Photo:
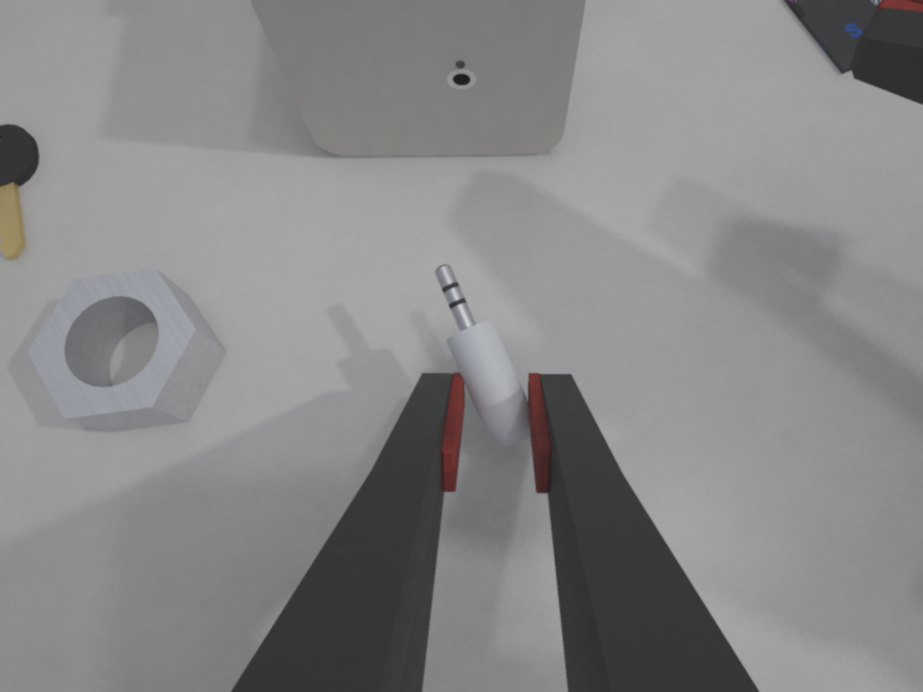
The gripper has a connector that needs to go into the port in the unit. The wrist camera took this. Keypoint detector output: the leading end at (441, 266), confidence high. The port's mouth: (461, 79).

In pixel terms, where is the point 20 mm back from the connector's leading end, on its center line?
(481, 358)
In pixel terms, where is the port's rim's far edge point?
(461, 85)
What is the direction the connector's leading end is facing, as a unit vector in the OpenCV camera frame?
[-0.40, -0.91, 0.11]
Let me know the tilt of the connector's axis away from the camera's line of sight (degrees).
76
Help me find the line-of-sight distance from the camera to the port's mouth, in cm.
15.0 cm
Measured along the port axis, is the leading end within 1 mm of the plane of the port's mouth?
no
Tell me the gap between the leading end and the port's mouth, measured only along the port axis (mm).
44.3
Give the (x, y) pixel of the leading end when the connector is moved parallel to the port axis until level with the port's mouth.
(447, 81)
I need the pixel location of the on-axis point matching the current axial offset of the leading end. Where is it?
(456, 265)
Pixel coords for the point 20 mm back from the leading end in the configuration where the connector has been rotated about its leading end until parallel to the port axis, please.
(438, 363)
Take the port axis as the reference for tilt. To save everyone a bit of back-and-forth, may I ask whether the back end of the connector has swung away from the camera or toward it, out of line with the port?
Away
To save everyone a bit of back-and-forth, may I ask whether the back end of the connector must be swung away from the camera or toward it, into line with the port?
Toward
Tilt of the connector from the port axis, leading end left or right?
left
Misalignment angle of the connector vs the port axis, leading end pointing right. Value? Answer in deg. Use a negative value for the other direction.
-25
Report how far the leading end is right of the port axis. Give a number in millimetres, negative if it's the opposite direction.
-3.1
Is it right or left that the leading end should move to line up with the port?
right
